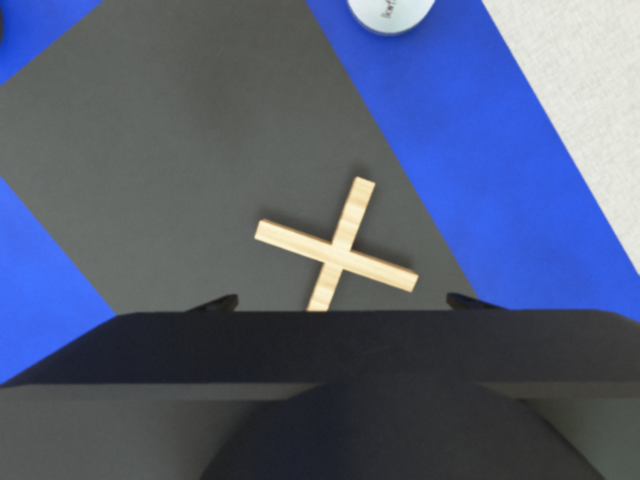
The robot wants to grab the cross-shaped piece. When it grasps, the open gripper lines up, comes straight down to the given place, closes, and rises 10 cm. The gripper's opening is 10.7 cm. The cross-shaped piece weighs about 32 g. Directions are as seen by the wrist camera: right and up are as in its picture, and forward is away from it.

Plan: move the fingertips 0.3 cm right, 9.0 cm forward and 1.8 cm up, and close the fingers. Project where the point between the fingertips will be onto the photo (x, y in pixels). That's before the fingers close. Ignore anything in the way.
(336, 254)

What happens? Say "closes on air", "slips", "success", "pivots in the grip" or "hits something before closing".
success

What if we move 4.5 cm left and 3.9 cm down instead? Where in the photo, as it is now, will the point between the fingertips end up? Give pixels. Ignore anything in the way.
(253, 374)

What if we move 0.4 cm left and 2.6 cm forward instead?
(331, 289)

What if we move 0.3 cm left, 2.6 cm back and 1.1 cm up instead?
(339, 286)

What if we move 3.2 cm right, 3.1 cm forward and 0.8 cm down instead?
(389, 300)

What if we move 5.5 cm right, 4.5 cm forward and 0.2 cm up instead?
(417, 281)

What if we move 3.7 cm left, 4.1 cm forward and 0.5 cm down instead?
(280, 293)

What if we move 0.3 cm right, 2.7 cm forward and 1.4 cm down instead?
(343, 312)

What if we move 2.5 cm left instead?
(293, 298)
